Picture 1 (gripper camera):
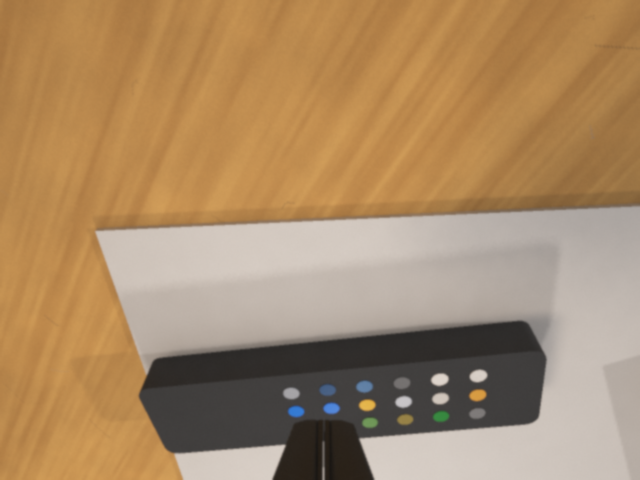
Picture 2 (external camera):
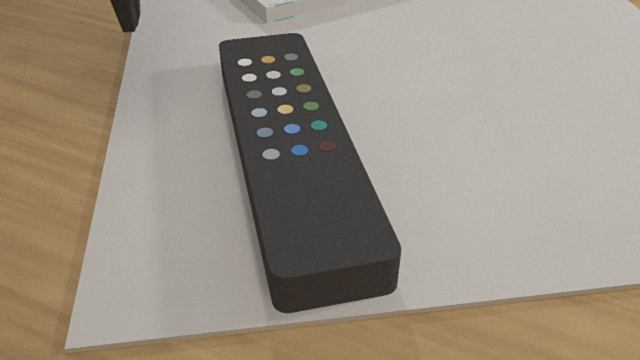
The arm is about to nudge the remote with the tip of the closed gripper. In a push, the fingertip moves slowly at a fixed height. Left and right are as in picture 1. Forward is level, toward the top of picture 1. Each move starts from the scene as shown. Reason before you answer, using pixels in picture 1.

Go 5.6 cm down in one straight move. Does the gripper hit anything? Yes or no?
Path of the gripper's tip: (323, 423) to (324, 300)
Height above the table: 7.1 cm to 1.4 cm
Nothing is in the way.
Answer: No

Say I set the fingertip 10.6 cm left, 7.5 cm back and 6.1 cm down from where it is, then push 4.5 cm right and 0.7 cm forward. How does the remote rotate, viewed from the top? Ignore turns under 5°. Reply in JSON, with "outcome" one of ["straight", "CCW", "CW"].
Center of mass: (339, 390)
Path: (103, 414) to (194, 405)
The line of the push goes through the center of mass.
That leaves almost no lever to turn it.
Answer: {"outcome": "straight"}

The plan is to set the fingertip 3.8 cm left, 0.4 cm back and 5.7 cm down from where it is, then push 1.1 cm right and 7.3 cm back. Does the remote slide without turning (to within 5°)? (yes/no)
Center of mass: (339, 390)
Path: (227, 305) to (266, 425)
Looking along the push, its line passes 3.7 cm right of the center of mass.
Pushing on the right turns it counterclockwise.
Answer: no

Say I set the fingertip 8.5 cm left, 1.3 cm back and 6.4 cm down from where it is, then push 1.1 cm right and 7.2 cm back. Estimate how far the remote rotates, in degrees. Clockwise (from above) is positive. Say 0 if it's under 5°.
Center of mass: (339, 390)
Path: (122, 311) to (176, 424)
Looking along the push, its line passes 8.4 cm right of the center of mass.
Pushing on the right turns it counterclockwise.
Answer: -21

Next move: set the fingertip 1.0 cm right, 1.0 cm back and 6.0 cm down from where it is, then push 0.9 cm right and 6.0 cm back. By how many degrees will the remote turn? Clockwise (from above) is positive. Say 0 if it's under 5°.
Center of mass: (339, 390)
Path: (348, 314) to (364, 412)
Looking along the push, its line passes 1.0 cm left of the center of mass.
Pushing on the left turns it clockwise.
Answer: 20

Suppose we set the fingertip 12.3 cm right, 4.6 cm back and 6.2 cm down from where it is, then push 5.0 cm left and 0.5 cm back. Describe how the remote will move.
Center of mass: (339, 390)
Path: (600, 376) to (487, 382)
The line of the push goes through the center of mass.
That leaves almost no lever to turn it.
Answer: It slides along with almost no turn.

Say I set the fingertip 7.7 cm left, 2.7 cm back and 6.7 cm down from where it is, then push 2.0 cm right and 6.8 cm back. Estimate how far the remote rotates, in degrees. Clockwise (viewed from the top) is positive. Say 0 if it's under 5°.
Center of mass: (339, 390)
Path: (148, 332) to (212, 432)
Looking along the push, its line passes 7.3 cm right of the center of mass.
Pushing on the right turns it counterclockwise.
Answer: -28
